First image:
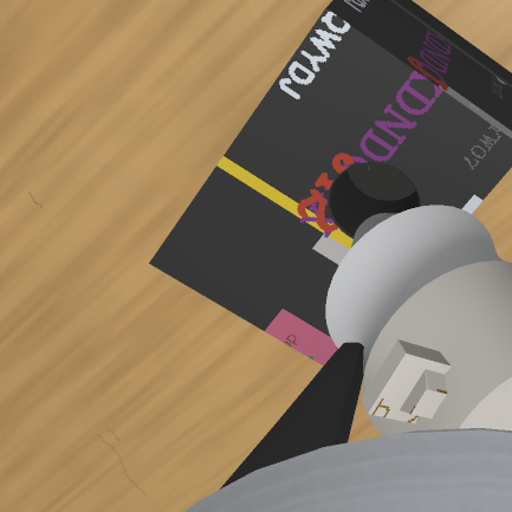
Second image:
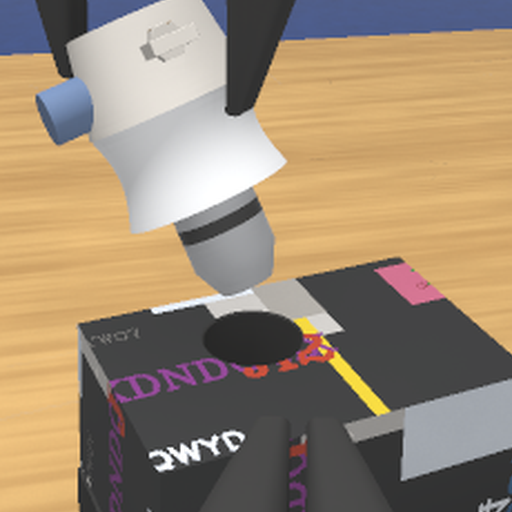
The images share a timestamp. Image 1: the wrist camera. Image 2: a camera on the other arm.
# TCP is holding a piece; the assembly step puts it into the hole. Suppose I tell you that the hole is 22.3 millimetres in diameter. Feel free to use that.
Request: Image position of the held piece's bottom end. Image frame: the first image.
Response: (378, 237)

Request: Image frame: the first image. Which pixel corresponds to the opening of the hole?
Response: (374, 204)

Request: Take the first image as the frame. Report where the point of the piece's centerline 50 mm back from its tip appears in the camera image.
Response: (481, 379)

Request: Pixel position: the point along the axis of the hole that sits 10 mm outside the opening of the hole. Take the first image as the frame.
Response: (367, 225)

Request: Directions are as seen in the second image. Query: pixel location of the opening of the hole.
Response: (253, 337)

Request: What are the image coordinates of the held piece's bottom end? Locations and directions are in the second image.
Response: (247, 283)

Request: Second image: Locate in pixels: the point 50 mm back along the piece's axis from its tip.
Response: (158, 80)

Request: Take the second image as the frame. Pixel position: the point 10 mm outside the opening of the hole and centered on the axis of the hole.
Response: (253, 297)

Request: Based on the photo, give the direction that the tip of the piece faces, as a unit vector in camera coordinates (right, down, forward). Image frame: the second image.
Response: [0.40, 0.91, -0.02]

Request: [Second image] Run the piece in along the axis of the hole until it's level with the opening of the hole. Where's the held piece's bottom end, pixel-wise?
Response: (246, 329)

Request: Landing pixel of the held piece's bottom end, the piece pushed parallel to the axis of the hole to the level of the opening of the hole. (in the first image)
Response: (385, 211)

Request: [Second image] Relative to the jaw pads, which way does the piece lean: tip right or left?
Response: right

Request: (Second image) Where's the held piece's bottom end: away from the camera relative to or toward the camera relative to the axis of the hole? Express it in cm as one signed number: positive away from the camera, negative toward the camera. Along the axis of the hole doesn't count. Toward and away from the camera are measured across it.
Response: 0.32

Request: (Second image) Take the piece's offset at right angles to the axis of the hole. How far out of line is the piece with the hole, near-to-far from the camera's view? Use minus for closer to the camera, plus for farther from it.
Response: +3.2 mm

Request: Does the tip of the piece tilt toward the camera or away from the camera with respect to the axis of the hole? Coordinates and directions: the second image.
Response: toward

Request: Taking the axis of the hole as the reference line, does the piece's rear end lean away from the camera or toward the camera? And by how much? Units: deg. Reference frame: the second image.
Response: away, 16°
